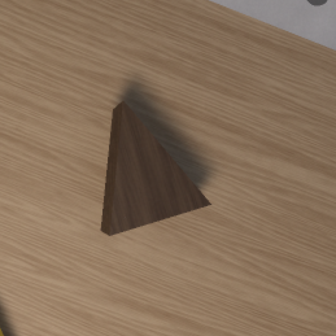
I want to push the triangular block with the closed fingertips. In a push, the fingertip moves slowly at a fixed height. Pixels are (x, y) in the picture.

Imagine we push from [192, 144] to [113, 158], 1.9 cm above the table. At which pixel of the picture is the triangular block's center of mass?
[141, 180]

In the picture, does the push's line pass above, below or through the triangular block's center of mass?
Above it

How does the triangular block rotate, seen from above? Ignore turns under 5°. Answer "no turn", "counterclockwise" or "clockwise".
counterclockwise
